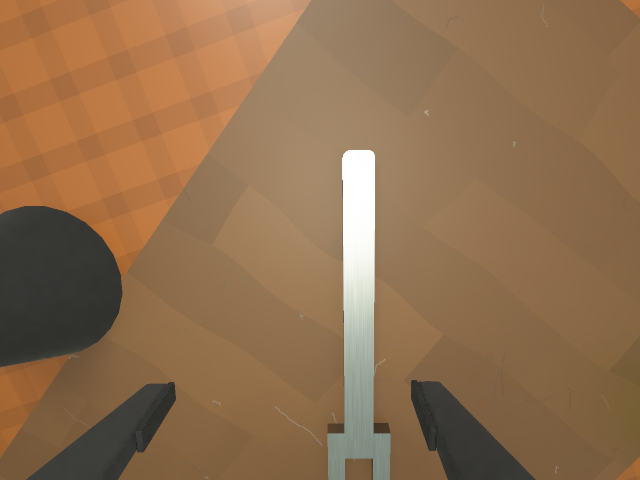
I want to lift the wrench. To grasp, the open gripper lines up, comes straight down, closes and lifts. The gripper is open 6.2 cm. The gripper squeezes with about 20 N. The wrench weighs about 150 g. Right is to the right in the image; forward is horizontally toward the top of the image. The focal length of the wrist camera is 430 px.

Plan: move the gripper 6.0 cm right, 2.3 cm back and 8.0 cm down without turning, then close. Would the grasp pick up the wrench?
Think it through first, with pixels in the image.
Open fingertips: (370, 342) and (508, 341)
Their height above the table: 0.4 cm
Way in: a finger hits the wrench at (370, 350).
Answer: No.
